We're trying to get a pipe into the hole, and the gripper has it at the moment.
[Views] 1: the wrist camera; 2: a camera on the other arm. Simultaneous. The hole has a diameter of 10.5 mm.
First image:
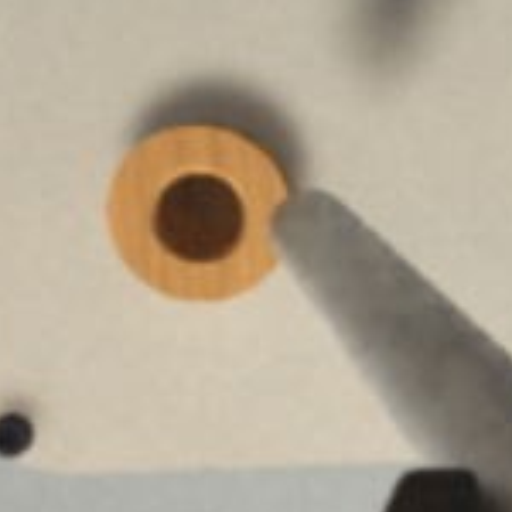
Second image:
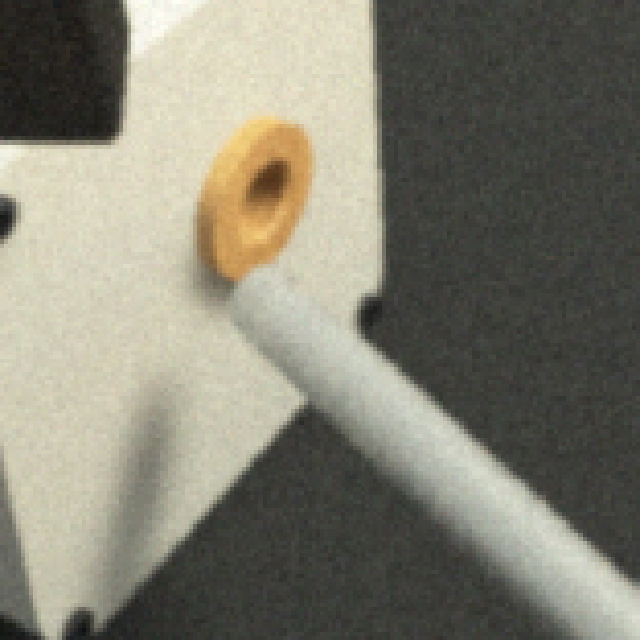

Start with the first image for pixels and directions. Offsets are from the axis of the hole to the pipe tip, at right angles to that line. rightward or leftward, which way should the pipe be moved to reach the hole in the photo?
leftward

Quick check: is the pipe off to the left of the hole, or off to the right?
It's off to the right.

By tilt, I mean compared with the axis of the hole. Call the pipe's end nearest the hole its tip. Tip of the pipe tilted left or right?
Left

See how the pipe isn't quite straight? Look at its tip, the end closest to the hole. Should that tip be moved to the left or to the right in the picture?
Right

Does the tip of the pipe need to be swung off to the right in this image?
Yes.
